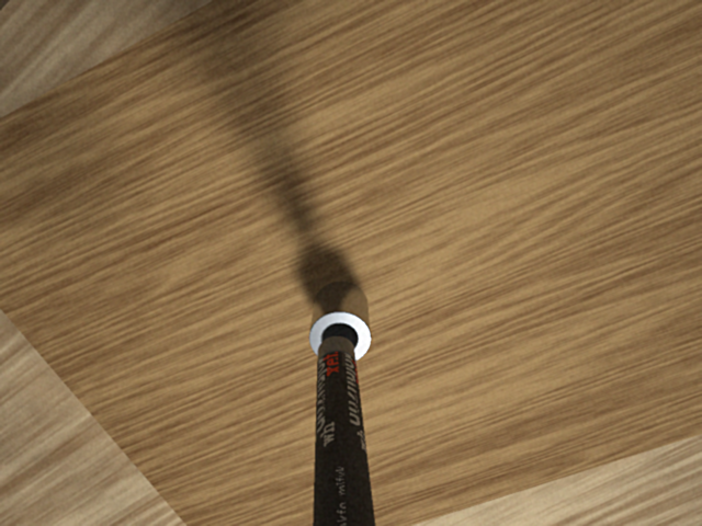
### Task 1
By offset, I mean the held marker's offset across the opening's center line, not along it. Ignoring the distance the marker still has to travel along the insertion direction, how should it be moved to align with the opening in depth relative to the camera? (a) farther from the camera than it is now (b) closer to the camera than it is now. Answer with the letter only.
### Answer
a
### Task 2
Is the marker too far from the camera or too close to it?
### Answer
Too close to the camera, by 7.8 mm.
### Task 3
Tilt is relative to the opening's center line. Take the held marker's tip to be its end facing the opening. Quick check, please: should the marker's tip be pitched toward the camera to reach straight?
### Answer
Yes
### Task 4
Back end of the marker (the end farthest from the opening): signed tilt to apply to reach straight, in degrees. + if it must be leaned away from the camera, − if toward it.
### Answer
2°
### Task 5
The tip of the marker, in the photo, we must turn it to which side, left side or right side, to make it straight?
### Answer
right
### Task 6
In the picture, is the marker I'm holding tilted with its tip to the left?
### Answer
Yes
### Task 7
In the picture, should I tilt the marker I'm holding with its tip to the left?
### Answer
No
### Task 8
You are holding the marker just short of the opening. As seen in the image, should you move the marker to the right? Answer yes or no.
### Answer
Yes
